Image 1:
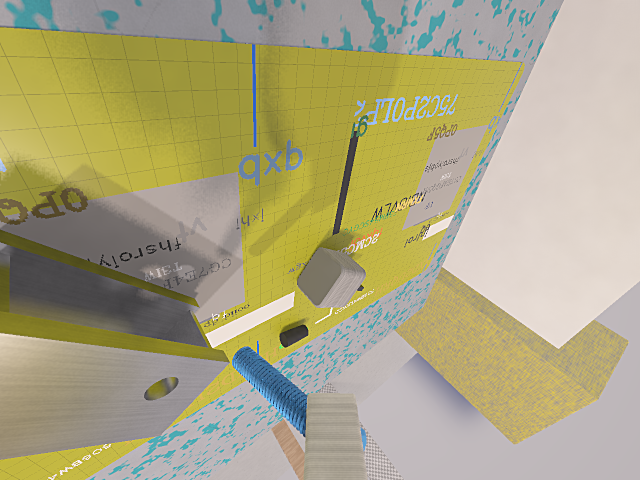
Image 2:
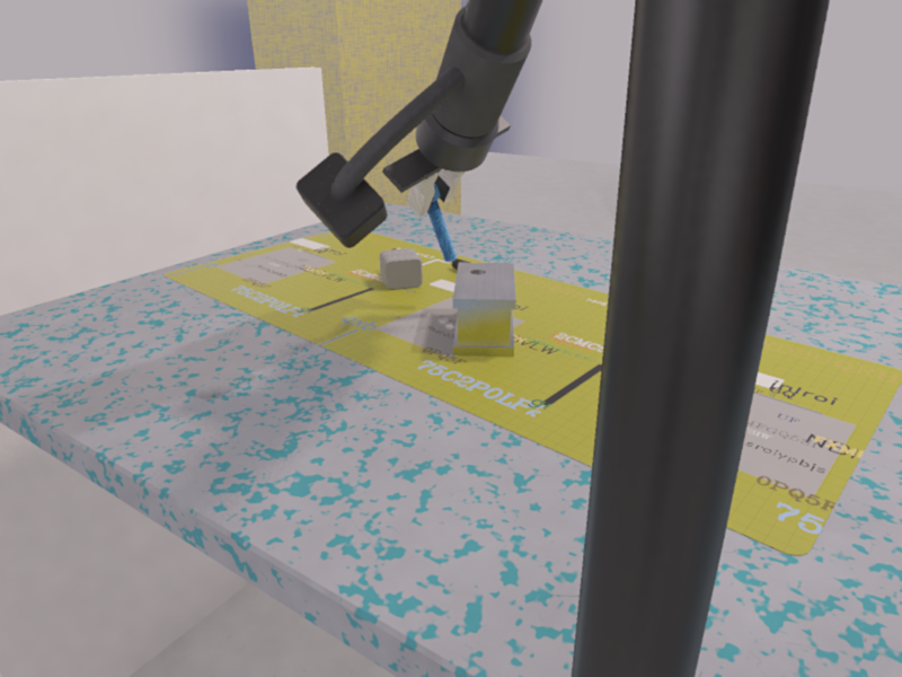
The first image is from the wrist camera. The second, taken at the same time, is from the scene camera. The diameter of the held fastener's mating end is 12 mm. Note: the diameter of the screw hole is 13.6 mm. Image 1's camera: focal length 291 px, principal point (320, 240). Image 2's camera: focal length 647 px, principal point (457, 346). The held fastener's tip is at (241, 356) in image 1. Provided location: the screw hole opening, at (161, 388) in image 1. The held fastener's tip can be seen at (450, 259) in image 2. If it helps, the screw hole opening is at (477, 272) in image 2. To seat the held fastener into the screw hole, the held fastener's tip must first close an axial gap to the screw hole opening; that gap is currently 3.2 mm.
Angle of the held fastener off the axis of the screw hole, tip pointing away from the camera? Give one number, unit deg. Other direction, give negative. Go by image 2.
7
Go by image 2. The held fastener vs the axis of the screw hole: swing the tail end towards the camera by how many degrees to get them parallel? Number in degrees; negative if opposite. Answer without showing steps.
-7
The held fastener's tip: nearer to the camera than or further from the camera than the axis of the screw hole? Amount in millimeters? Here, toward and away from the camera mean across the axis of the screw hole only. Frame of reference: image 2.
Further, 26.2 mm
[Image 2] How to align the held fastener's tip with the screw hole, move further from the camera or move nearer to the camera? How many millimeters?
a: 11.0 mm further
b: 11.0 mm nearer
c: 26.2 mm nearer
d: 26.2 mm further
c
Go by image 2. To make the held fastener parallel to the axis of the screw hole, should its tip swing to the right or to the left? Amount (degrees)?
Left, 17°
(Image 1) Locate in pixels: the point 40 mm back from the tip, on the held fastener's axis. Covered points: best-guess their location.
(296, 407)
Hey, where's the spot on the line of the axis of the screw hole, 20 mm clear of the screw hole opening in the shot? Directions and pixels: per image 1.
(177, 431)
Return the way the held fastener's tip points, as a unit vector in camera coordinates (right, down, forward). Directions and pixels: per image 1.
[-0.73, -0.26, 0.63]
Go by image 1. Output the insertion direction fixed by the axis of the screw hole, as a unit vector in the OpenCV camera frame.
[-0.61, -0.55, 0.57]
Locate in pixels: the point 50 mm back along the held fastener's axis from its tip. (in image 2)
(433, 208)
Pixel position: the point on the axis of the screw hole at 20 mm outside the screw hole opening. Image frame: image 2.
(478, 249)
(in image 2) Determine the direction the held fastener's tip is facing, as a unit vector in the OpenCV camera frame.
[0.30, 0.81, 0.50]
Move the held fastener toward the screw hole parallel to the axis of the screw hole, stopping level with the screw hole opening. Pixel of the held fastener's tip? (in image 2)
(450, 262)
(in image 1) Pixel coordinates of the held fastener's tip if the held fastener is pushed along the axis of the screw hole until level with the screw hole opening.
(239, 352)
